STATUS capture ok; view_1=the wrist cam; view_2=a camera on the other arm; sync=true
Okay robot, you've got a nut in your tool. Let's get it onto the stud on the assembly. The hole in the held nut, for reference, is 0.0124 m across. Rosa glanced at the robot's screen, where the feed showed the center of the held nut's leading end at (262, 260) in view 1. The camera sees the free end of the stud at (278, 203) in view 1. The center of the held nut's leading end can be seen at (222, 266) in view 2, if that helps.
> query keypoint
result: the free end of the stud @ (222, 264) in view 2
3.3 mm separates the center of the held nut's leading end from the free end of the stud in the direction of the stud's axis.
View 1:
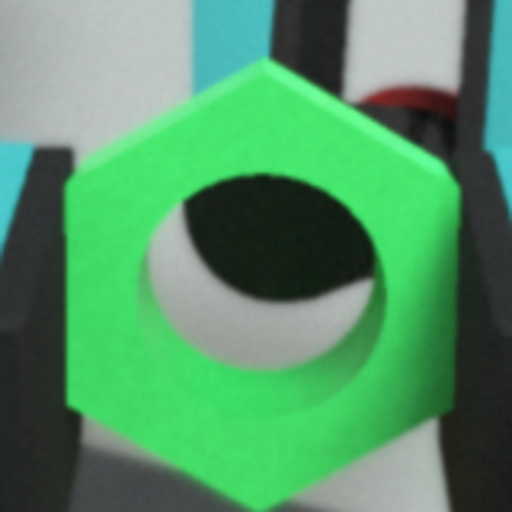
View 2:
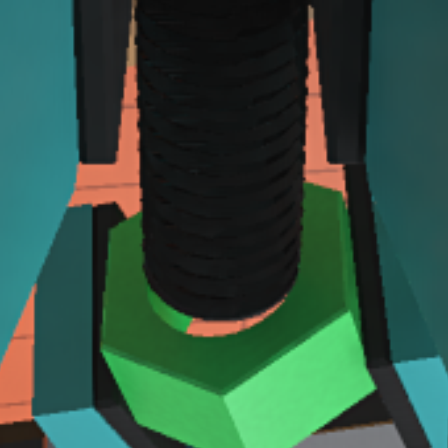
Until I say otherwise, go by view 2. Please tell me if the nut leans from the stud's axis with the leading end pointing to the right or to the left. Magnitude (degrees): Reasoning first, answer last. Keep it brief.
Leading end at (222, 266)
10 mm back along its center line: (254, 342)
If it were straight, that would be at (222, 355)
The difference has a component of 31.2 px to the right
At about 12.39 px/mm, that's 31.2 / 12.39 = 2.5 mm
Its back end leans asin(2.5 / 10) = 14° that way, so its leading end points to the left
Answer: left, 14°
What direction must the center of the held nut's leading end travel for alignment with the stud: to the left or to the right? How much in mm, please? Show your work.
Leading end at (222, 266), stud at (222, 264)
Gap along the axis ≈ 3.3 mm
Pushed straight on, it lands at (222, 234)
Its miss has a component of 0.8 px to the right
Scale that way ≈ 13.26 px/mm
Offset = 0.8 / 13.26 = 0.1 mm
Answer: left, 0.1 mm
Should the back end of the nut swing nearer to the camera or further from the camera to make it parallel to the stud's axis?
nearer
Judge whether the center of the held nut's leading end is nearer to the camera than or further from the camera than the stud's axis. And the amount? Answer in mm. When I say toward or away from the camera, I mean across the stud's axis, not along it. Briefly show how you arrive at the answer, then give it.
View 2: leading end at (222, 266), stud at (222, 264)
View 1: leading end at (262, 260), stud at (278, 203)
Let g be the gap along the axis, d the offset away from view 2's camera, and s the offset to the right in view 2
s ≈ 0.1 mm
In view 2 it looks 0.1 mm out along the axis: 0.69 g - 0.72 d = 0.1
In view 1 it looks 2.9 mm across the axis (down is positive): 0.98 d + 0.21 s = 2.9
Solving: g = 3.2 mm, d = 2.9 mm
Answer: further, 2.9 mm
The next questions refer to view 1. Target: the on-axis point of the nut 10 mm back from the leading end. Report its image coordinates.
(261, 296)
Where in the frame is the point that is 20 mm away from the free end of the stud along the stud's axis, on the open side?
(172, 220)
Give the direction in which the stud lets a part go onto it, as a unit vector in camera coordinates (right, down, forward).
[0.24, -0.05, 0.97]
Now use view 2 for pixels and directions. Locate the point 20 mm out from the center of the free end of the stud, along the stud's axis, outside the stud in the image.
(222, 443)
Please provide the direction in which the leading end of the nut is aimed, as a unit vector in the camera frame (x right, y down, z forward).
[-0.25, -0.78, -0.57]
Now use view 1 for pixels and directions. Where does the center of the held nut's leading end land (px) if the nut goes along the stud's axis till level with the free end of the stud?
(276, 256)
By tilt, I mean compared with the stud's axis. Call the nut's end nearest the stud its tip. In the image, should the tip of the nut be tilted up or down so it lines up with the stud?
down
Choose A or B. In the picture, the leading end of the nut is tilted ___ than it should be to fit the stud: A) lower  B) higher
B
